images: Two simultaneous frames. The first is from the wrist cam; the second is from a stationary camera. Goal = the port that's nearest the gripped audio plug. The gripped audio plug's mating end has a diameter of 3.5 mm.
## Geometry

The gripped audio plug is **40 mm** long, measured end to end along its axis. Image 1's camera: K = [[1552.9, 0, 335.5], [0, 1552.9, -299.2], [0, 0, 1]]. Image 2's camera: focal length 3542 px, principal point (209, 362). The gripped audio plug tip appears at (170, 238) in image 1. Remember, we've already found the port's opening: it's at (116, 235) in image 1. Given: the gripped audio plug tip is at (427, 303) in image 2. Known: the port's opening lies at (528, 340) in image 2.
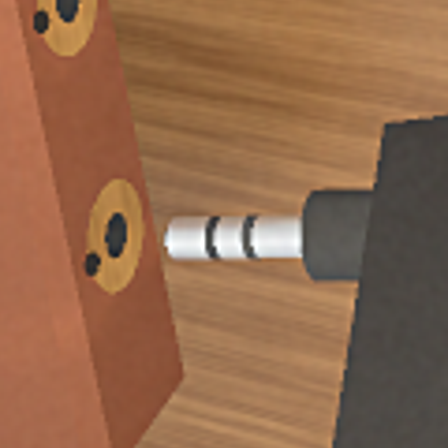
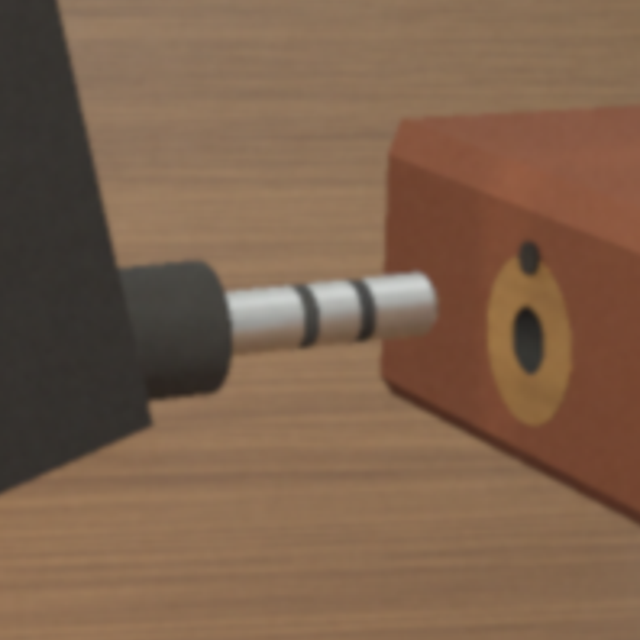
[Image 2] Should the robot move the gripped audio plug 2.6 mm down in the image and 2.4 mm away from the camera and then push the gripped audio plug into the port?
Yes. It's already straight, so go ahead.
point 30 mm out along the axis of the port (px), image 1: (427, 244)
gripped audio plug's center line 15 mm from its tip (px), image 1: (328, 235)
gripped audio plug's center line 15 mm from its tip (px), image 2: (186, 329)
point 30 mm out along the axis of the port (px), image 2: (42, 381)
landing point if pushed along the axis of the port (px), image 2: (545, 294)
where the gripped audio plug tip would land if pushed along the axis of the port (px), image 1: (96, 236)
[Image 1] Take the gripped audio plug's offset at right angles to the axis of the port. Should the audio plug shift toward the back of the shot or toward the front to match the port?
Toward the back
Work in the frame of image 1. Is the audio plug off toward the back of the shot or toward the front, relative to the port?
Toward the front
